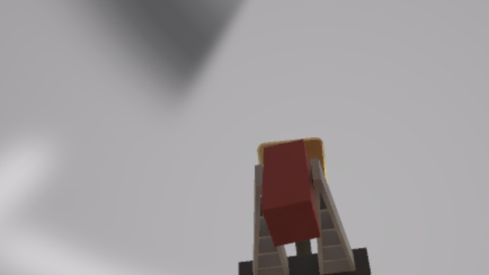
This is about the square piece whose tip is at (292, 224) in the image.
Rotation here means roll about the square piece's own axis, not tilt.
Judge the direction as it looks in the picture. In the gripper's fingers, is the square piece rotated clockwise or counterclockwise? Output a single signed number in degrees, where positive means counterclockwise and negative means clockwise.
7
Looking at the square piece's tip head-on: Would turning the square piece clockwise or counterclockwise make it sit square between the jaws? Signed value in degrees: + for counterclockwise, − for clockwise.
-7
